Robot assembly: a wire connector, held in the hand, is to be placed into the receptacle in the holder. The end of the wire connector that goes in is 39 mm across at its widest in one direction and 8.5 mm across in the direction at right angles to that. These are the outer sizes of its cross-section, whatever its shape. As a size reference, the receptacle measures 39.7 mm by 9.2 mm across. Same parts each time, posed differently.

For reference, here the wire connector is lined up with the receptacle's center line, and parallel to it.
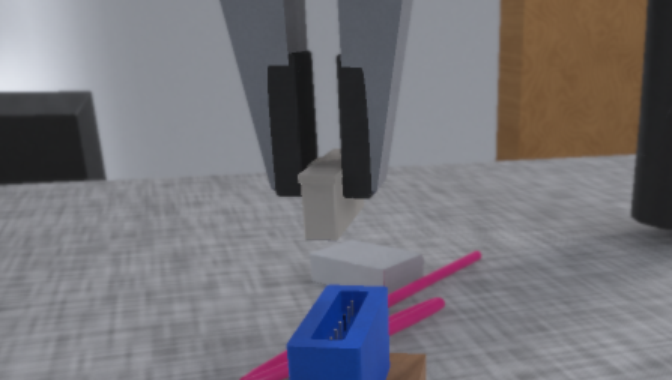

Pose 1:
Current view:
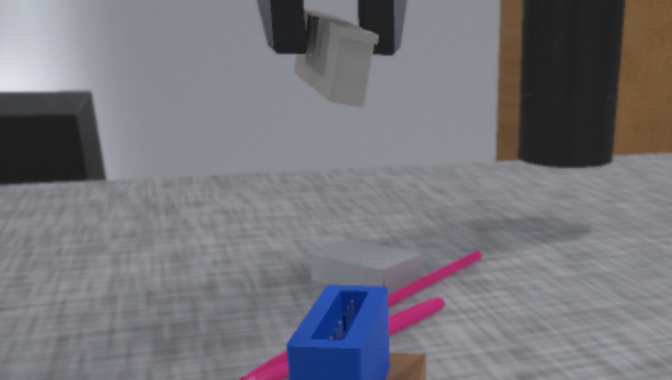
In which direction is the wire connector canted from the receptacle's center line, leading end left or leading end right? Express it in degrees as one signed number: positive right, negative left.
-12
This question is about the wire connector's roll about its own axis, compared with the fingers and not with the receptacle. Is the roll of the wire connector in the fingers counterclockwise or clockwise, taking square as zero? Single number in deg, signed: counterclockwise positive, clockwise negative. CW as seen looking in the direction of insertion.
13
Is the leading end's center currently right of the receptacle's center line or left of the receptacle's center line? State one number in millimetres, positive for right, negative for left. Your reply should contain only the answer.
-1
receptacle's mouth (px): [341, 313]

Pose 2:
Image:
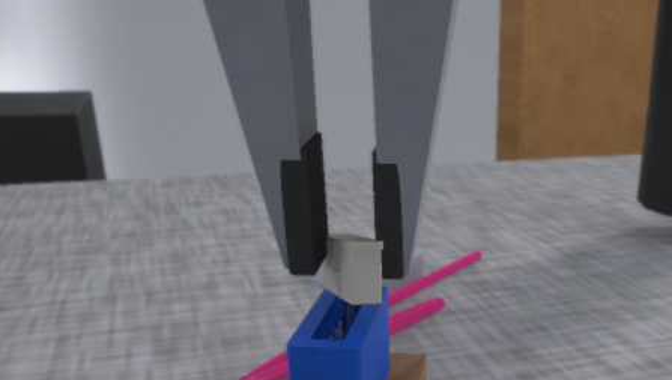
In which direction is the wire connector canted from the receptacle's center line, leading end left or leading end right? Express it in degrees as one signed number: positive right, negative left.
-1
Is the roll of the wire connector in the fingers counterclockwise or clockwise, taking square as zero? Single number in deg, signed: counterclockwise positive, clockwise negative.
23
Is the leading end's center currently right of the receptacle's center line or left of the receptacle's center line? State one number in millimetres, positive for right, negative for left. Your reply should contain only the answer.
3
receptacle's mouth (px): [341, 313]

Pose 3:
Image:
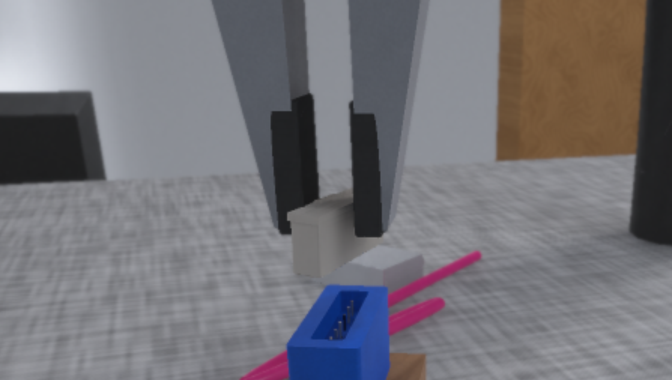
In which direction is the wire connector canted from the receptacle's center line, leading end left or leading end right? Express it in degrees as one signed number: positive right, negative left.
-2
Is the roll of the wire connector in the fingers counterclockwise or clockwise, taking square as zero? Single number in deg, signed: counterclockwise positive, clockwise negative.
-16
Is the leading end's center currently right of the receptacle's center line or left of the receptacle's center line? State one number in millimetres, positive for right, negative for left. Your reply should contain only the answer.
1
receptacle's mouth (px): [341, 313]

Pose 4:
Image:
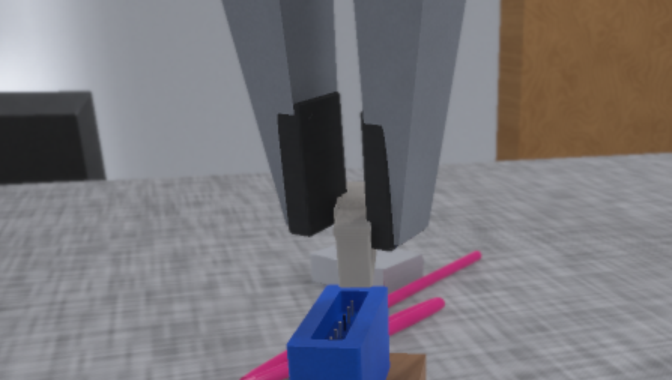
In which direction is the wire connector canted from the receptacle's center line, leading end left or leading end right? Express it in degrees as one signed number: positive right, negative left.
1
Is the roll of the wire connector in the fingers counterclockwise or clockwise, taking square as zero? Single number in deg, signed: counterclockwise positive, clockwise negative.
28
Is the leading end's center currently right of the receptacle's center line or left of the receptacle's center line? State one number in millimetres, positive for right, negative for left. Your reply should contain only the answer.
6
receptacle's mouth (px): [341, 313]

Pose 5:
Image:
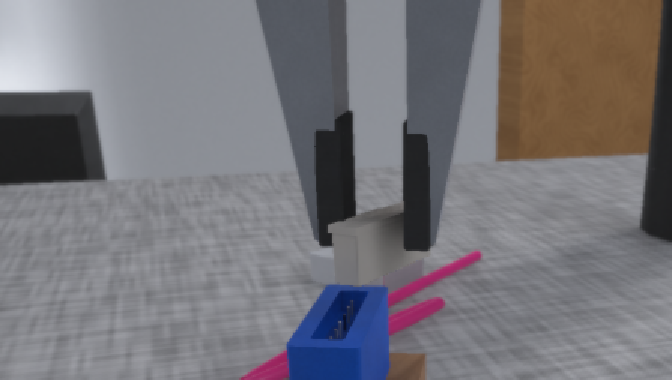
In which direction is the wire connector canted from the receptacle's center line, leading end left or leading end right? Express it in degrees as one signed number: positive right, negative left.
1
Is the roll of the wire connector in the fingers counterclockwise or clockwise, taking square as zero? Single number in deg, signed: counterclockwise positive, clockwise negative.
-25
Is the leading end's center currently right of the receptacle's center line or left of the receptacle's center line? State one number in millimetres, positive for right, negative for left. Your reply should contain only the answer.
13
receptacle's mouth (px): [341, 313]
